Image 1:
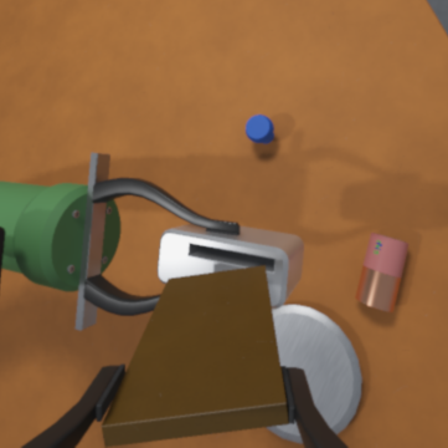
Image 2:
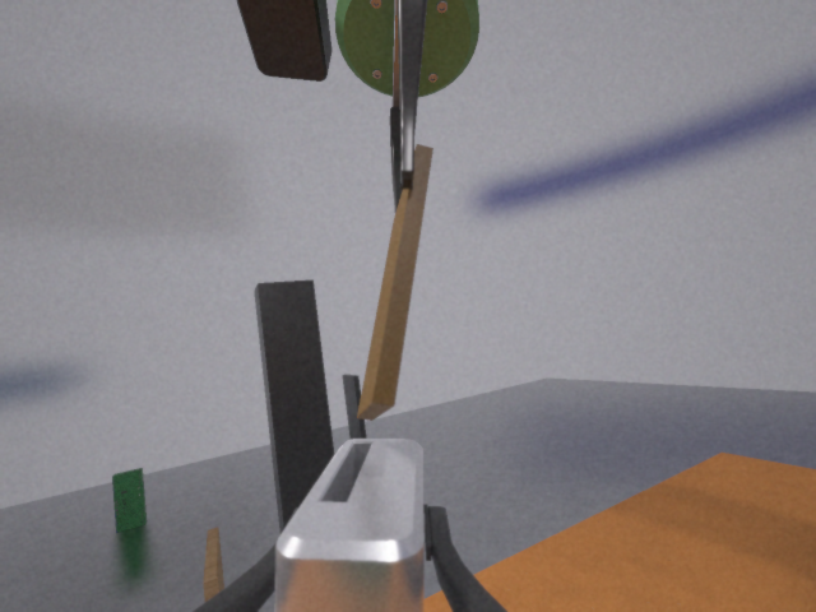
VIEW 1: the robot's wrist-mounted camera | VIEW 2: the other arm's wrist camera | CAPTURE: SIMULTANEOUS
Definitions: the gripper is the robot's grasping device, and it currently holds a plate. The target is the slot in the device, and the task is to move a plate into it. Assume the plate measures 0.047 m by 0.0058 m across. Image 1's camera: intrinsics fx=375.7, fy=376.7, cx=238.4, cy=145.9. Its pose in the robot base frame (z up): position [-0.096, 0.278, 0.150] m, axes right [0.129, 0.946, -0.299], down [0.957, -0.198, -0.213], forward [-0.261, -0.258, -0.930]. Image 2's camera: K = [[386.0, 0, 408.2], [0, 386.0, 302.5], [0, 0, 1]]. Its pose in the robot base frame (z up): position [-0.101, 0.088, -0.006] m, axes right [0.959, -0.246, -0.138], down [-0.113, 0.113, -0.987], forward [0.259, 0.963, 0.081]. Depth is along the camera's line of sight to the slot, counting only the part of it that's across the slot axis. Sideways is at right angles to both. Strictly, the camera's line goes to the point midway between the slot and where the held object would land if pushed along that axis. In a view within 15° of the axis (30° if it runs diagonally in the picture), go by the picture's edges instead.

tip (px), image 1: (217, 277)
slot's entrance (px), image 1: (229, 257)
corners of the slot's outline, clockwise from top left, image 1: (189, 243), (274, 259), (273, 272), (188, 255)
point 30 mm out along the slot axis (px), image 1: (205, 270)
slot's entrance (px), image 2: (351, 465)
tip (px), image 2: (372, 413)
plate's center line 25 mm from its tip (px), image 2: (385, 336)
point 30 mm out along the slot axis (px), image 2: (352, 366)
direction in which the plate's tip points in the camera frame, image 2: [-0.14, 0.91, -0.39]
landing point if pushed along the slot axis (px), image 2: (371, 465)
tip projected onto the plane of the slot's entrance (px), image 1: (229, 269)
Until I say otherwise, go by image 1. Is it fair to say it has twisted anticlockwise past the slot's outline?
Yes
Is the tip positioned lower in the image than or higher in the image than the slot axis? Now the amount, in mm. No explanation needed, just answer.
5.2 mm lower
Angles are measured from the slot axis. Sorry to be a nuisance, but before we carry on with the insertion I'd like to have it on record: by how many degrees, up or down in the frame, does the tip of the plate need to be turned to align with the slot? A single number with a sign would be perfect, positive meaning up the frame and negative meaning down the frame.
-18°
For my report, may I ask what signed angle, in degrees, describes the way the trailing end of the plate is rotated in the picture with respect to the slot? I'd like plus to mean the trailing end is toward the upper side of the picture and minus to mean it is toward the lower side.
-18°
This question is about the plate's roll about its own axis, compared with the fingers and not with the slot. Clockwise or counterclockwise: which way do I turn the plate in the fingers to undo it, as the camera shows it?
clockwise
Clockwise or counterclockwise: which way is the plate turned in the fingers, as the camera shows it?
counterclockwise
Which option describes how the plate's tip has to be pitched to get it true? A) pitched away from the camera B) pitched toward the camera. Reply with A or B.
B
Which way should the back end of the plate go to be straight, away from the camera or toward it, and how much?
Away from the camera, 11 degrees.
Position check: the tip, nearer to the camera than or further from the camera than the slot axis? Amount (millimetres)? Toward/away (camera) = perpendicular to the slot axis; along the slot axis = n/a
3.7 mm further
